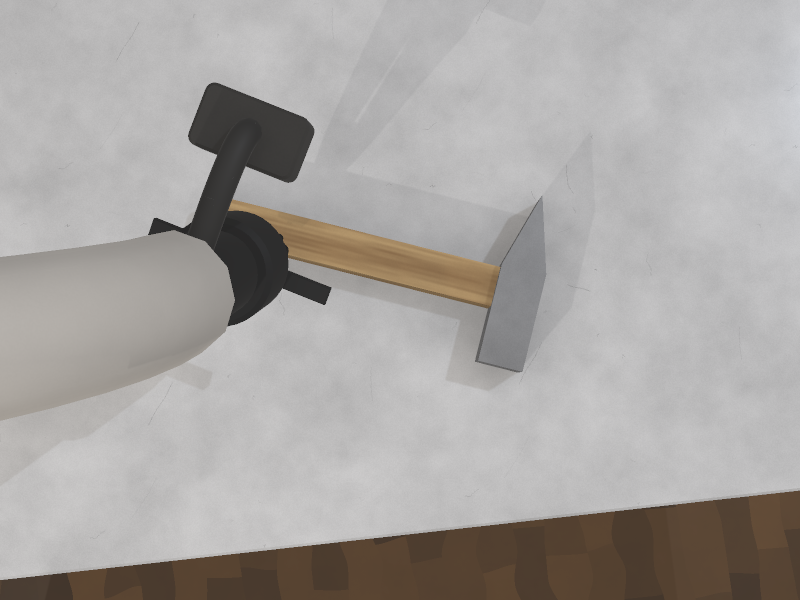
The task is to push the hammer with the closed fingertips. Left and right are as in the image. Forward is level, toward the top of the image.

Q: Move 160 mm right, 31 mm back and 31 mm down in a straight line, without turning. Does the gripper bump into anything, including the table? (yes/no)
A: yes
